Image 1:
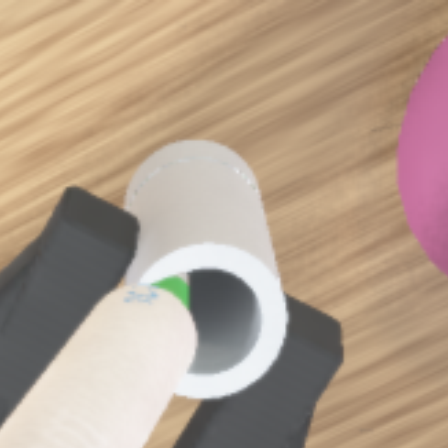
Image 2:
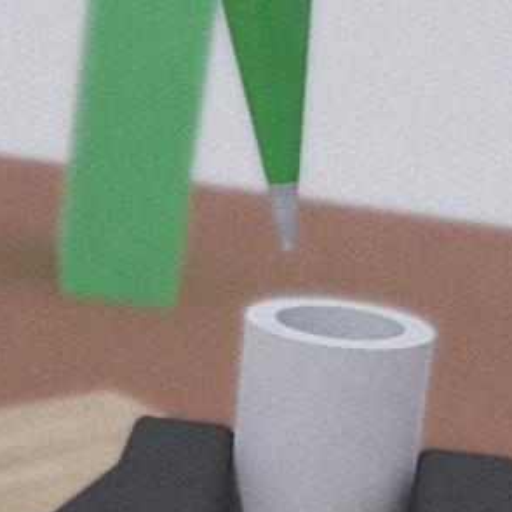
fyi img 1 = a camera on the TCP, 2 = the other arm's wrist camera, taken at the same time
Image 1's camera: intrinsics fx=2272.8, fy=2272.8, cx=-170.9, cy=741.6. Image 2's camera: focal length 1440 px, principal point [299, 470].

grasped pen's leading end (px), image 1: [183, 276]
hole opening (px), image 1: [206, 322]
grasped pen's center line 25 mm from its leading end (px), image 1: [138, 342]
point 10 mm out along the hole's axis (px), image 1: [209, 352]
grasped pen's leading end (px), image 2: [288, 249]
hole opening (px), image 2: [340, 322]
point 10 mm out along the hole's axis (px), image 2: [353, 204]
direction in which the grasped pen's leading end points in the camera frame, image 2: [0.08, 0.92, 0.38]
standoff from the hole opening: 0.0049 m
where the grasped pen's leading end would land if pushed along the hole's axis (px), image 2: [283, 304]
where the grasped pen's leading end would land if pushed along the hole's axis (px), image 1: [181, 263]
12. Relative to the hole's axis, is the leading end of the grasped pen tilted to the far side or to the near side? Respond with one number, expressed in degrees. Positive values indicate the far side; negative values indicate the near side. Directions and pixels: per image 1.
3.7
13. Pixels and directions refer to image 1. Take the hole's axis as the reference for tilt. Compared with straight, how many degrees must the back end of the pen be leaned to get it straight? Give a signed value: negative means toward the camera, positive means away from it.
+3.7°
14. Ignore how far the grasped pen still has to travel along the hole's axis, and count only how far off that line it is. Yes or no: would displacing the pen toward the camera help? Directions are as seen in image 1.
No
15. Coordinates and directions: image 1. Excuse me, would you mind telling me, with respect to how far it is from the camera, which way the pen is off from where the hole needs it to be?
Too near the camera
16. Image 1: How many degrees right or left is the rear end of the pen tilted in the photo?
10.2° left.
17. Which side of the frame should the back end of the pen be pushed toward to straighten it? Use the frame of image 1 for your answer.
Right
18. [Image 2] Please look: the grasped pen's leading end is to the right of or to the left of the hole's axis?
left
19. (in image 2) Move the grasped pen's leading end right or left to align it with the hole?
right
